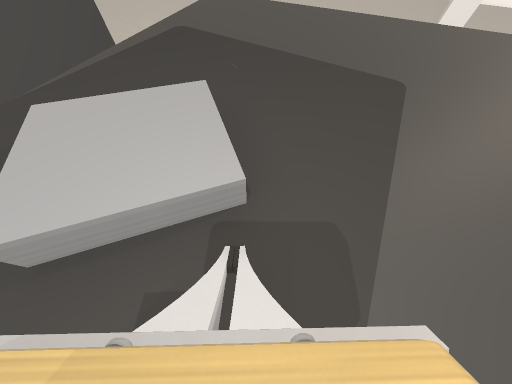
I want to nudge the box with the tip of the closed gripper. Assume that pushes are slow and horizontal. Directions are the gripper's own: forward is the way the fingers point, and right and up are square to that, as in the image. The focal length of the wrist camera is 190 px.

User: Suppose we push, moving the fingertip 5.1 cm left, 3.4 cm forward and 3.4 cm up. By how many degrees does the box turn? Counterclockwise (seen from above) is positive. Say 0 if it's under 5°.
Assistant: 0

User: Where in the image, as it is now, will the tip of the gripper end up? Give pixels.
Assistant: (155, 172)

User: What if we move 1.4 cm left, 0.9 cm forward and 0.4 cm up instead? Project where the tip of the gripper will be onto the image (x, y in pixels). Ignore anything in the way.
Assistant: (208, 234)

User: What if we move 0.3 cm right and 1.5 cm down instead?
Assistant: (242, 276)
